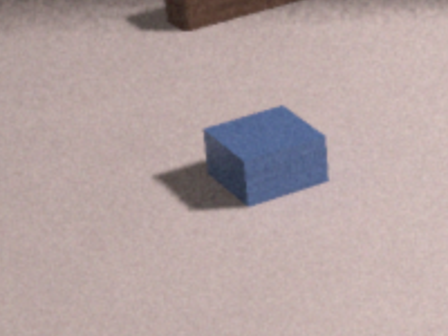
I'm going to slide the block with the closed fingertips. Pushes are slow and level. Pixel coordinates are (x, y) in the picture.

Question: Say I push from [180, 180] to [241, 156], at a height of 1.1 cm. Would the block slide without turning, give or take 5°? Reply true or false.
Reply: true
